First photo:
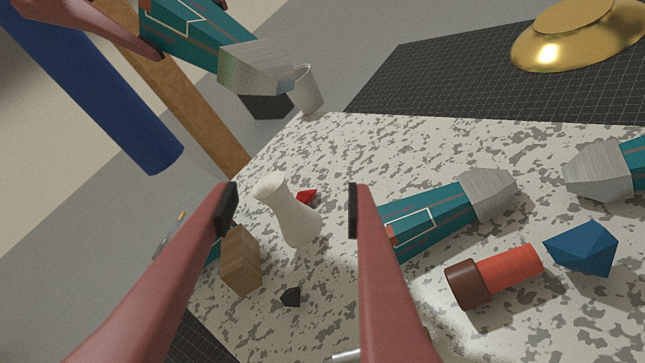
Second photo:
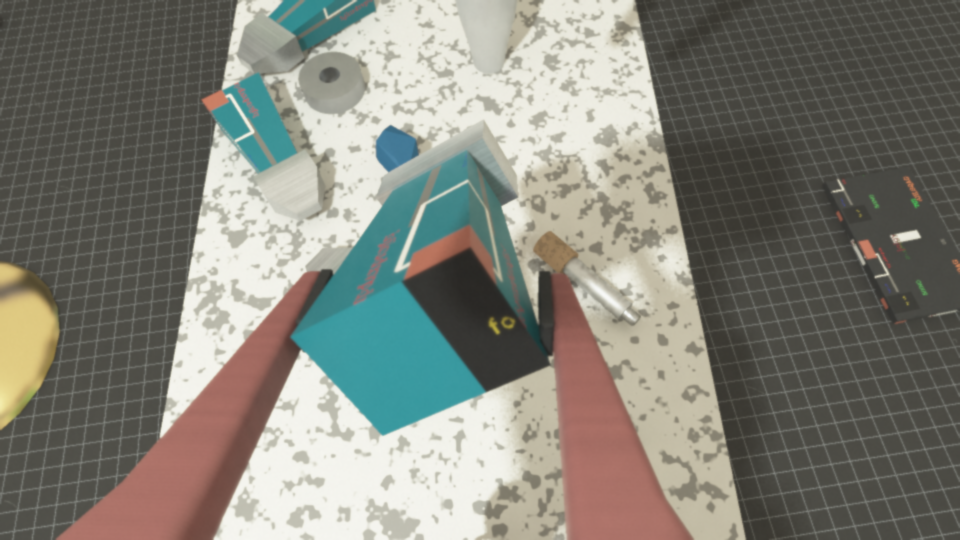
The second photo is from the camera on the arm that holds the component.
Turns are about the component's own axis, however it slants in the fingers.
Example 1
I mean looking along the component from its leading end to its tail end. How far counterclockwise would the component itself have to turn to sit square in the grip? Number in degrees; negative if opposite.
+29

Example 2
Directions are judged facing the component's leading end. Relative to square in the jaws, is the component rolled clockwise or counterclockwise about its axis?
clockwise

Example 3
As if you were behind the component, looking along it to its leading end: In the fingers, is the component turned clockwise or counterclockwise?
counterclockwise

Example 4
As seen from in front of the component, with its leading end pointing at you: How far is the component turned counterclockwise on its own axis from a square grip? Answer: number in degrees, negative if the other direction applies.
-29
